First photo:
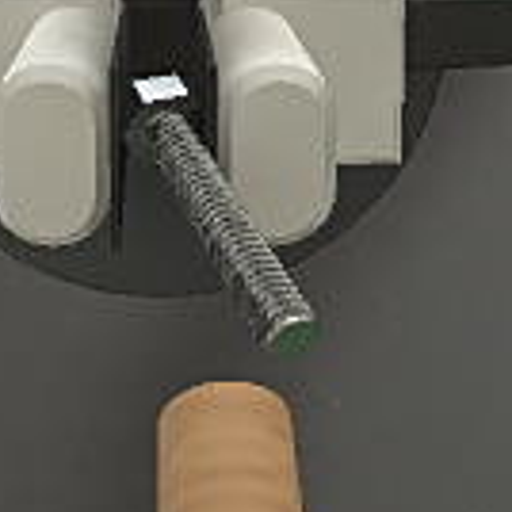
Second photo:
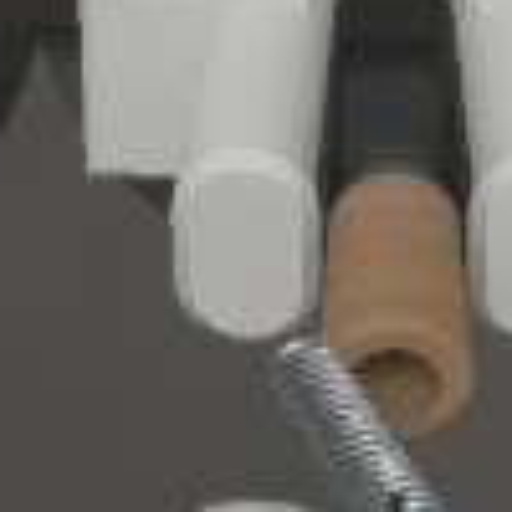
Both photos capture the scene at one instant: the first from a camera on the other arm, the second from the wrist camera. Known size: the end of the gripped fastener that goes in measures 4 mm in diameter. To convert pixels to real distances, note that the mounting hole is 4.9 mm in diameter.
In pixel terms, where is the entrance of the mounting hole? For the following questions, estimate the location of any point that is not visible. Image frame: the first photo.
(224, 420)
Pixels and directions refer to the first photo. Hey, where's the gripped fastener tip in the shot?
(294, 340)
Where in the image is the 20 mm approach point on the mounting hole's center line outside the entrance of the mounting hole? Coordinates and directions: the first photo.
(212, 230)
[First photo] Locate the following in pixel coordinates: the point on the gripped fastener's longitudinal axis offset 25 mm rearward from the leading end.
(166, 129)
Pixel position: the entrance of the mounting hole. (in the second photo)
(395, 385)
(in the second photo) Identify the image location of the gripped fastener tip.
(304, 368)
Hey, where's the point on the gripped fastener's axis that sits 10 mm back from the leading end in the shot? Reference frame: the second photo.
(366, 471)
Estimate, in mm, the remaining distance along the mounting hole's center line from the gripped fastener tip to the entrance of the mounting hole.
3.7 mm
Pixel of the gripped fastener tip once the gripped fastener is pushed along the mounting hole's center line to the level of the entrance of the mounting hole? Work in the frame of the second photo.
(308, 331)
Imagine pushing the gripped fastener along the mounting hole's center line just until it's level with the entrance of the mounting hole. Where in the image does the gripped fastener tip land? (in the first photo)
(299, 381)
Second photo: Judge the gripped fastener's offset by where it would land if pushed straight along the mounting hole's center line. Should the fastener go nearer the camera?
No
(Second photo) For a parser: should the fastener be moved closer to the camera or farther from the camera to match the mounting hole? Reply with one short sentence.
It should be moved farther from the camera.
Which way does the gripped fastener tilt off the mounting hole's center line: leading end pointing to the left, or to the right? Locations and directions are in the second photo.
Left
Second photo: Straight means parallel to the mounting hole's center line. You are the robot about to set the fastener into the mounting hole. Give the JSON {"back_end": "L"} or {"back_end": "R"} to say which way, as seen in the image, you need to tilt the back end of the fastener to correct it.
{"back_end": "L"}
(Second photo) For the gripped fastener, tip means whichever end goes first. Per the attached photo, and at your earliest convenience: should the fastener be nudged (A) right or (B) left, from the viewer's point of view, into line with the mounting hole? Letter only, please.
A
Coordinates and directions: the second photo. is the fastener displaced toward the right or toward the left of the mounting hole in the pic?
toward the left
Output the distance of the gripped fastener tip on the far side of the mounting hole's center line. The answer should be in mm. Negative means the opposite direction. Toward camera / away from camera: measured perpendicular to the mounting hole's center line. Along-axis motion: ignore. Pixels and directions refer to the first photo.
-2.9
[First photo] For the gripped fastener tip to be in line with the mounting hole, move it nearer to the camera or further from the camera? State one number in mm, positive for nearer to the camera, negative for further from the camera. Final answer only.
-2.9
